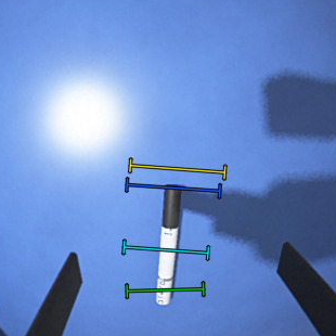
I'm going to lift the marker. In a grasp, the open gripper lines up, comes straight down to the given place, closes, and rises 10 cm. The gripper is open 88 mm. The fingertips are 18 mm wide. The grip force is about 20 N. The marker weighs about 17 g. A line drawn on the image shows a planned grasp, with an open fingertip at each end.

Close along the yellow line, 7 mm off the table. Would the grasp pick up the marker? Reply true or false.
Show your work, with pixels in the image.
Open fingertips: (130, 165) and (224, 172)
Way in: clear.
Between the pads: nothing. They close 7 mm to the side of it.
Answer: false
